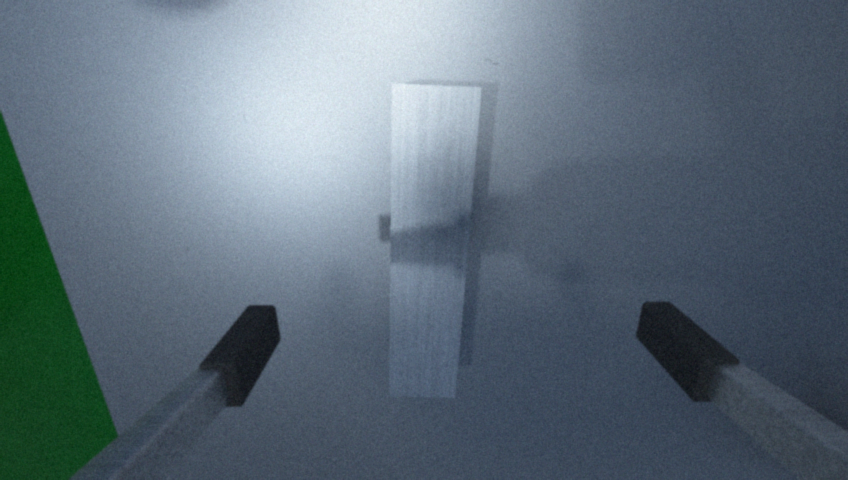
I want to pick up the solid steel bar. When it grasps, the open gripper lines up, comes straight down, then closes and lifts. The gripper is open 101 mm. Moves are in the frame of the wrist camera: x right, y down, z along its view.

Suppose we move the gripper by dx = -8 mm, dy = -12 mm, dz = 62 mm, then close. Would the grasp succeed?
Yes.
